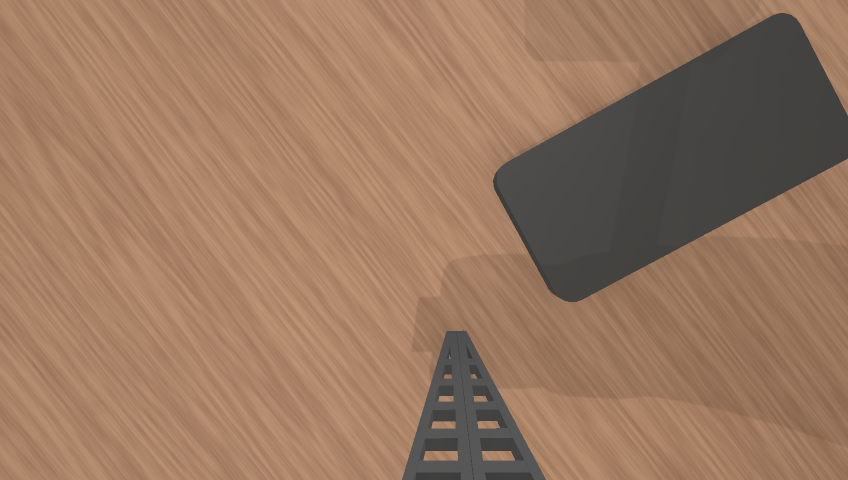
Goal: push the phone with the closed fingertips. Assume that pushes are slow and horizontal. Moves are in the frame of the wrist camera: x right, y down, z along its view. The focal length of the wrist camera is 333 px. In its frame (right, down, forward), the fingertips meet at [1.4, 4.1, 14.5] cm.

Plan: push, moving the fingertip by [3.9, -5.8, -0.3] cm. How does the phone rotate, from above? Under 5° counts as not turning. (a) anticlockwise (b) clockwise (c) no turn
b

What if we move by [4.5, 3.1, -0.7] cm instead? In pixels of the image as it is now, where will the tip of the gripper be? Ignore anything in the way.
[567, 415]
